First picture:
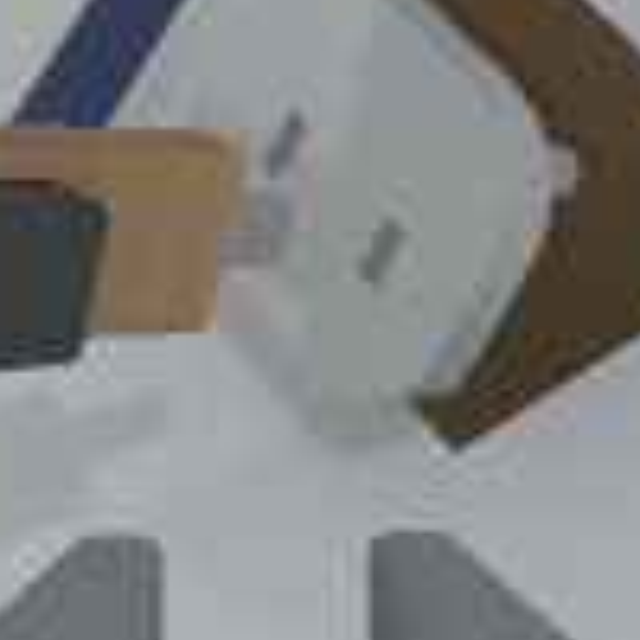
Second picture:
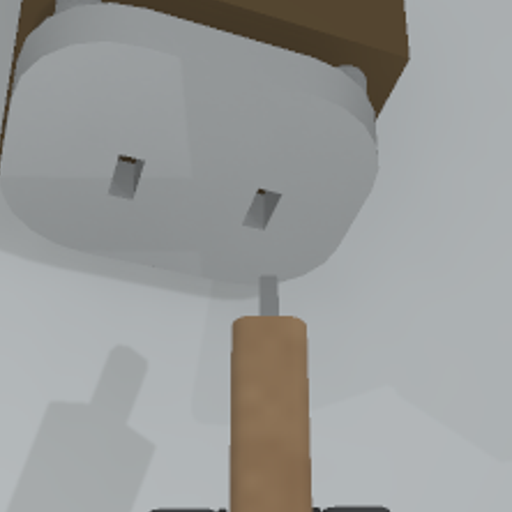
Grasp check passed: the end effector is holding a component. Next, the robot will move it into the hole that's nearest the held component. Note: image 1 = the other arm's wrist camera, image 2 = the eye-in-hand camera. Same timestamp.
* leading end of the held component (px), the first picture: [282, 230]
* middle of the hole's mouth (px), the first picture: [381, 251]
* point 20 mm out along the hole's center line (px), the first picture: [225, 254]
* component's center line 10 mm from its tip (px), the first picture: [200, 231]
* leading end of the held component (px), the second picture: [268, 289]
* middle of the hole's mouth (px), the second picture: [261, 209]
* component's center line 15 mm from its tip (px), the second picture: [269, 399]
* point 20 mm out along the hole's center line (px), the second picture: [262, 341]
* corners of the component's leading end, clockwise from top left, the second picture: [260, 275], [276, 276], [275, 303], [260, 303]
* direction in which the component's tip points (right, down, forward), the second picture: [-0.05, -0.87, 0.49]
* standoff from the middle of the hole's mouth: 14.4 mm
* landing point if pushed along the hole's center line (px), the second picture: [267, 196]
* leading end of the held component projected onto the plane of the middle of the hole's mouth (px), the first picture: [392, 229]
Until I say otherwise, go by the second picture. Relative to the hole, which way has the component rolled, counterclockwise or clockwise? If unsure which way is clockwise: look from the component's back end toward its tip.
counterclockwise
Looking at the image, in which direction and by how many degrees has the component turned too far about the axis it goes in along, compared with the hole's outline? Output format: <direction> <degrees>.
counterclockwise 18
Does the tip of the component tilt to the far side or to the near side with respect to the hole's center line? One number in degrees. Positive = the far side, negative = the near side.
0
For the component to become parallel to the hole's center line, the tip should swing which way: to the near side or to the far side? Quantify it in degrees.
0°
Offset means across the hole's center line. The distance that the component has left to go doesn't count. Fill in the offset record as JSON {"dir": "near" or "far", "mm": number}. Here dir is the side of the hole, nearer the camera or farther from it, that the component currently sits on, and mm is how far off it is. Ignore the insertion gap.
{"dir": "near", "mm": 2.5}
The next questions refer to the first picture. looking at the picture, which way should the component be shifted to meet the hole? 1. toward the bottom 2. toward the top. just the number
1
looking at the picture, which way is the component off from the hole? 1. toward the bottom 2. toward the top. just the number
2
